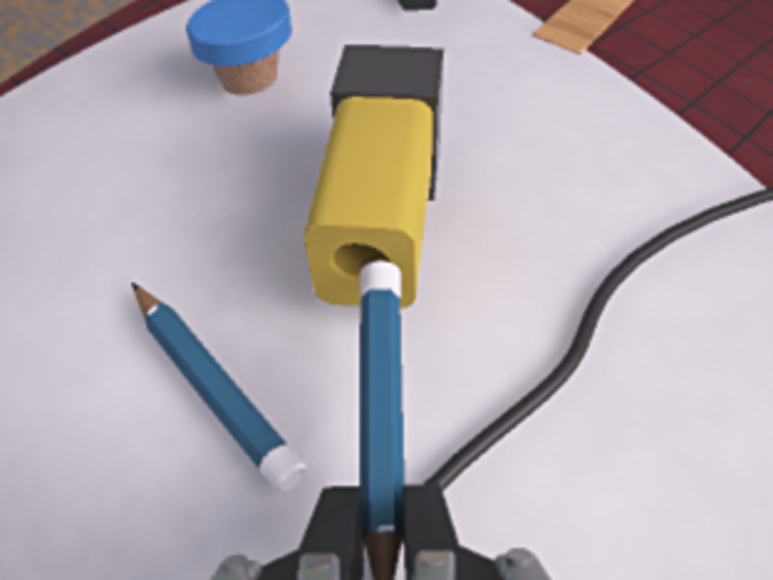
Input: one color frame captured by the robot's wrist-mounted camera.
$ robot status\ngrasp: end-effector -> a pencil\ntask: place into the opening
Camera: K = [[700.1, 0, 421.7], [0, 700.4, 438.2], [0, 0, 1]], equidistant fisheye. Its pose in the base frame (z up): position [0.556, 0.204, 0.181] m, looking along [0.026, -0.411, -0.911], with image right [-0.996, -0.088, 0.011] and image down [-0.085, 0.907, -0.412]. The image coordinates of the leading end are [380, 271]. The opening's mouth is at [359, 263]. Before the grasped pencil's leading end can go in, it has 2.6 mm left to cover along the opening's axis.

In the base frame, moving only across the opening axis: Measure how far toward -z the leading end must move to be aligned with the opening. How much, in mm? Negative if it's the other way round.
0.6
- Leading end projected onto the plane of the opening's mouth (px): [381, 263]
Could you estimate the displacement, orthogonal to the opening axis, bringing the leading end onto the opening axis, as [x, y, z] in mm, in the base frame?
[5.9, 0.0, -0.6]
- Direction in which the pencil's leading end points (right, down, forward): [-0.04, -0.92, 0.40]
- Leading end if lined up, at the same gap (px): [358, 270]
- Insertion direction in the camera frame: [0.09, -0.91, 0.41]
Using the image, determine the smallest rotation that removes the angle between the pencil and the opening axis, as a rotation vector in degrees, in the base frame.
[1, 0, -7]
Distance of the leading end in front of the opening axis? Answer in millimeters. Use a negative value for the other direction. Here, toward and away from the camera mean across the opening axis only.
1.5
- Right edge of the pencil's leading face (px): [395, 272]
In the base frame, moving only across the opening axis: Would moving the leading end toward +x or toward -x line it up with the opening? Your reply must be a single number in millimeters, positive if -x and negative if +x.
-5.9
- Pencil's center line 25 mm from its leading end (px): [380, 349]
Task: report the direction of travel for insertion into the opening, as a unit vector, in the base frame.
[0.00, -1.00, 0.00]
